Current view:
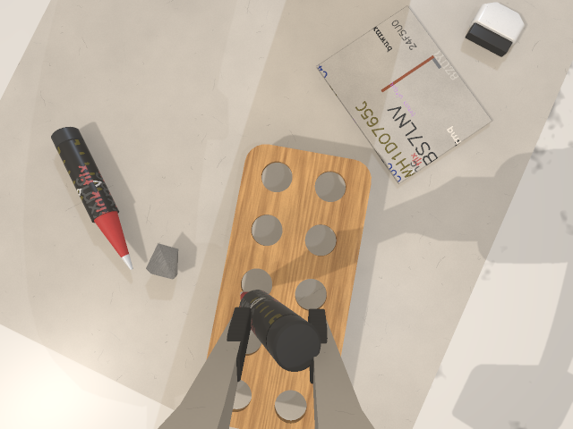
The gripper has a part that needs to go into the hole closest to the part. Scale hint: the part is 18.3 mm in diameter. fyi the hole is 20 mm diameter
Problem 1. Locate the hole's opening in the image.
(256, 284)
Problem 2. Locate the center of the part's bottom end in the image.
(241, 293)
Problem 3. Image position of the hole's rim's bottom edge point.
(256, 300)
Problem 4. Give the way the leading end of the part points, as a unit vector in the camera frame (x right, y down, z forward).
[-0.30, 0.02, 0.95]
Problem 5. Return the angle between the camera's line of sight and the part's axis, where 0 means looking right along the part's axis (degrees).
15
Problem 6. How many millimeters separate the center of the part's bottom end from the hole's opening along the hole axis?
Hard to tell from nearly end-on: roughly 0 to 10 mm. A side view would settle it.
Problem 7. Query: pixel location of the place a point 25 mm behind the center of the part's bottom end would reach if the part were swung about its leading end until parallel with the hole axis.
(235, 299)
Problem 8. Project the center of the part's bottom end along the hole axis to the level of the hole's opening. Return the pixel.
(242, 292)
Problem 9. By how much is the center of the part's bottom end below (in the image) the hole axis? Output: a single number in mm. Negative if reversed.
5.2
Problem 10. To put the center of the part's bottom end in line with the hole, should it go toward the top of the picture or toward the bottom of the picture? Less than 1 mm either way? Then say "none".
up
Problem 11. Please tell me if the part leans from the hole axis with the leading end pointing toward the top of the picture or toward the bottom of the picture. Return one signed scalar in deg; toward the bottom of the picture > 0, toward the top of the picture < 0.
-2
